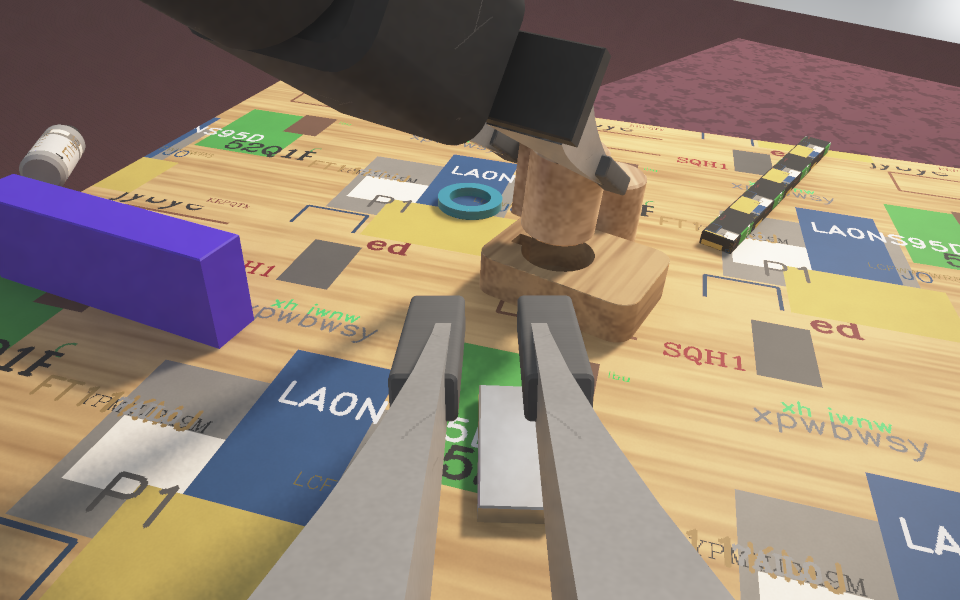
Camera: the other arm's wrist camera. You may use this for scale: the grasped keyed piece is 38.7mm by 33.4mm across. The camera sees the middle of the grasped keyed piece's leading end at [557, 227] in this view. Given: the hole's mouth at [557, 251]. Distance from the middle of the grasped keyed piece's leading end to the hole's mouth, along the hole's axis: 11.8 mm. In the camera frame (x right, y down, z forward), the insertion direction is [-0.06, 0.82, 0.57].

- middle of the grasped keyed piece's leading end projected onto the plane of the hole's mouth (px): [554, 250]
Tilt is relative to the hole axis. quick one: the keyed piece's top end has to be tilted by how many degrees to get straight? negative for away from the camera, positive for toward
-2°
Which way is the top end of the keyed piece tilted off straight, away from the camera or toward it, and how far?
Toward the camera, 2 degrees
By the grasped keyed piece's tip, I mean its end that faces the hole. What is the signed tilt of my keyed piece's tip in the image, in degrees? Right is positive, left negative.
-2°
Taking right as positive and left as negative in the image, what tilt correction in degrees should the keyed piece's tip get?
2°
